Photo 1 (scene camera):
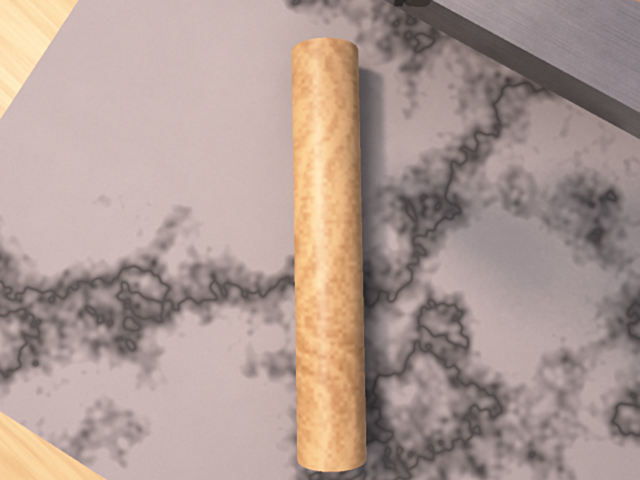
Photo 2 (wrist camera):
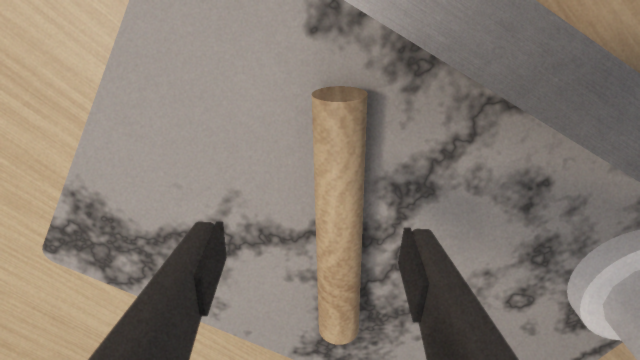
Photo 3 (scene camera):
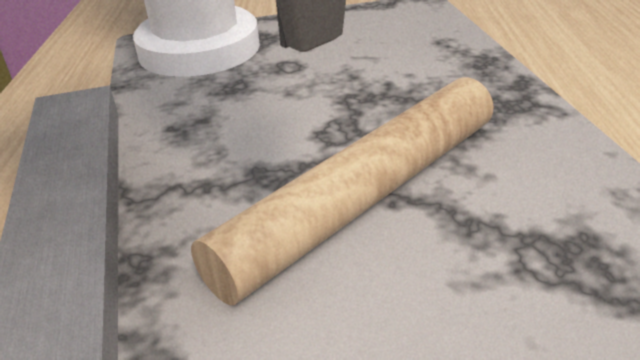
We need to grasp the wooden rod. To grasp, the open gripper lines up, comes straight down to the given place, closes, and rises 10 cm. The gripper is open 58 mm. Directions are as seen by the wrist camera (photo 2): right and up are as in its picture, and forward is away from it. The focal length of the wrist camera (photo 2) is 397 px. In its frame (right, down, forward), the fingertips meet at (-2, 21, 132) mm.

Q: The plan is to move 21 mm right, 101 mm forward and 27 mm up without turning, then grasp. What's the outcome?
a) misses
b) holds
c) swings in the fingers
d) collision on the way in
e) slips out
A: b

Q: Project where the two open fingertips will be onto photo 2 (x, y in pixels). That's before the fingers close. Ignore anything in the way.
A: (302, 167) and (401, 170)
